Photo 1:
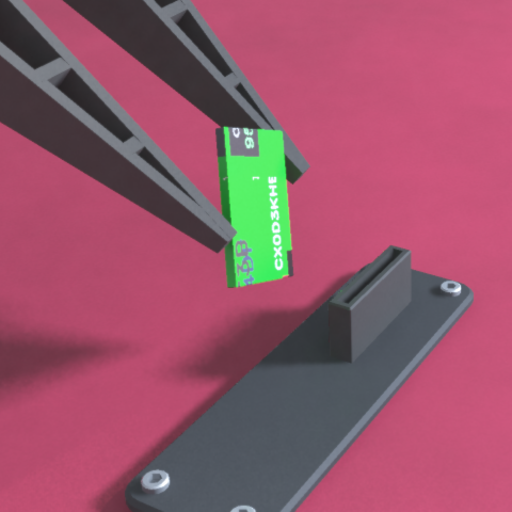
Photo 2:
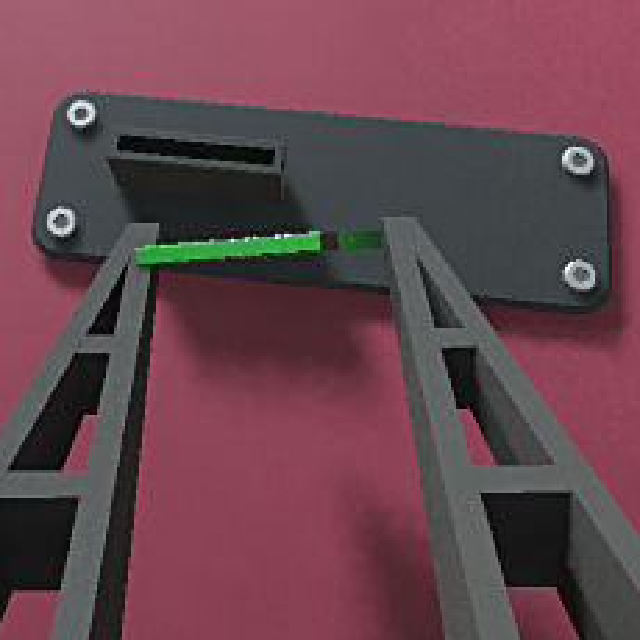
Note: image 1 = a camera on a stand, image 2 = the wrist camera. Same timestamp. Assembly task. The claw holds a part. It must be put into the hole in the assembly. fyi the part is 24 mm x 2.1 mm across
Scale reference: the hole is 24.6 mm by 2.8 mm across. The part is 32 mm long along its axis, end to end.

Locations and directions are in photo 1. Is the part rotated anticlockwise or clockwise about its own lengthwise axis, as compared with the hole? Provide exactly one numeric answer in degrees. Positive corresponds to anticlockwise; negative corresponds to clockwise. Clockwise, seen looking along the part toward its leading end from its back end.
+7
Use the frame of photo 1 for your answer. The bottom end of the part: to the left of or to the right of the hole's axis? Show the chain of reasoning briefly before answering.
Leading end at (262, 281), hole at (371, 274)
Gap along the axis ≈ 5.2 mm
Pushed straight in, it lands at (263, 302)
Its miss has a component of 108.9 px to the left
Scale that way ≈ 4.66 px/mm
Offset = 108.9 / 4.66 = 23.4 mm
Answer: Left
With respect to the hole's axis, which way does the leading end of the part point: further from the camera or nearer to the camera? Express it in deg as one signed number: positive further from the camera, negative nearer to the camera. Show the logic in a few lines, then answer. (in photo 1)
If it were straight, the part would be seen about 58° from end-on
It's seen about 87° from end-on
Its back end leans 87 - 58 = 29° further from the camera, so its leading end points nearer to the camera
Answer: -29
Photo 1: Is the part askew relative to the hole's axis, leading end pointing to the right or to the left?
Right
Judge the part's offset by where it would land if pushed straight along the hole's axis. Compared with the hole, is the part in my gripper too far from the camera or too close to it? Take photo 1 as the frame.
It's too close to the camera.
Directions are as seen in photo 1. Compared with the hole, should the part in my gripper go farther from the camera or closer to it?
It should go farther from the camera.
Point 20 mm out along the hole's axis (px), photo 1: (370, 194)
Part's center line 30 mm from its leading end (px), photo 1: (251, 139)
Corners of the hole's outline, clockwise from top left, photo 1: (336, 300), (392, 248), (403, 251), (348, 303)
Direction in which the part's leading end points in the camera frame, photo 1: [0.09, 0.99, -0.06]
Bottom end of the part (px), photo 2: (320, 245)
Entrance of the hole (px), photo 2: (195, 150)
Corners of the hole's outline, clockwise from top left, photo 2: (118, 134), (275, 149), (273, 166), (116, 150)
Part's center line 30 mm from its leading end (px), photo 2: (231, 249)
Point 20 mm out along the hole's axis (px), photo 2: (186, 98)
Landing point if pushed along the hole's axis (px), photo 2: (319, 254)
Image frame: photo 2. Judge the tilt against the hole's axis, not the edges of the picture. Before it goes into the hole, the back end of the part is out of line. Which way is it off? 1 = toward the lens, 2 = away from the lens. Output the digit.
1
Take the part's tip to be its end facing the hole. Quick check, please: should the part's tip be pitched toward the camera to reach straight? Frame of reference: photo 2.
Yes
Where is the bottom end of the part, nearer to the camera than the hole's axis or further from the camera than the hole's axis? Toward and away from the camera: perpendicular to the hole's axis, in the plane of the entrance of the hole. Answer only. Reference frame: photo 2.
Nearer
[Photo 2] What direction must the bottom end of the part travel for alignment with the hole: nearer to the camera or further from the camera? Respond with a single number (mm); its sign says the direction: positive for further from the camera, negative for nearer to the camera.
+17.0
